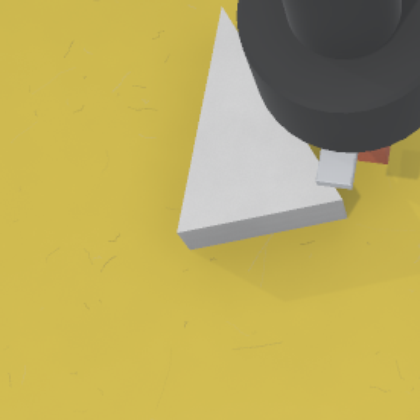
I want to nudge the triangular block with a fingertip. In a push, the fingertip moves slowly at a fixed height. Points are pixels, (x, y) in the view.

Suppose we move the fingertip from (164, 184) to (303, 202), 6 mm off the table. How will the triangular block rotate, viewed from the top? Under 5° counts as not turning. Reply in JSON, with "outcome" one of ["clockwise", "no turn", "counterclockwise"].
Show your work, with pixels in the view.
In the view, it goes mostly right.
The center of mass is at (251, 154). Projected to the push's height, it's at (254, 160).
The push's line passes below the center of mass.
Pushing right, below the center of mass, turns it counterclockwise.
Answer: {"outcome": "counterclockwise"}
